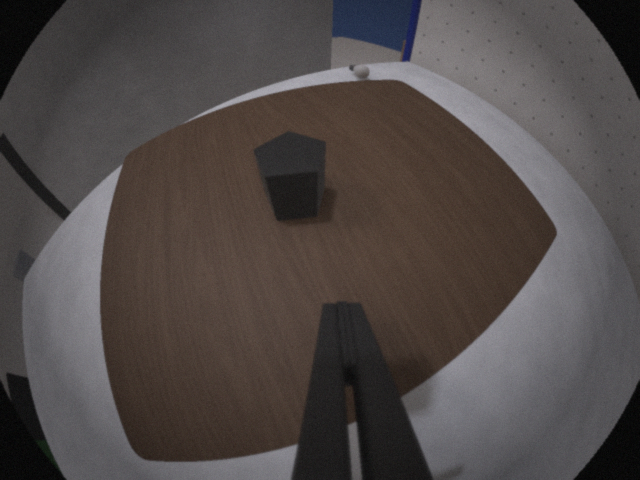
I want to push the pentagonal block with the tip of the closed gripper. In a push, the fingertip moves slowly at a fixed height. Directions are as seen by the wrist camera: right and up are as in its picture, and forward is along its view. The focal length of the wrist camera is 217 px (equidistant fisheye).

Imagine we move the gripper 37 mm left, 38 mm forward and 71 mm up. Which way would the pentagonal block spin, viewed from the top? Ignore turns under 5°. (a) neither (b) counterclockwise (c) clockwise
c

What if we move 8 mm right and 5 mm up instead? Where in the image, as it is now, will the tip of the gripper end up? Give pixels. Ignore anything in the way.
(358, 303)

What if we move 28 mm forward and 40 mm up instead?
(337, 227)

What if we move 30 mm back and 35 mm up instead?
(351, 233)
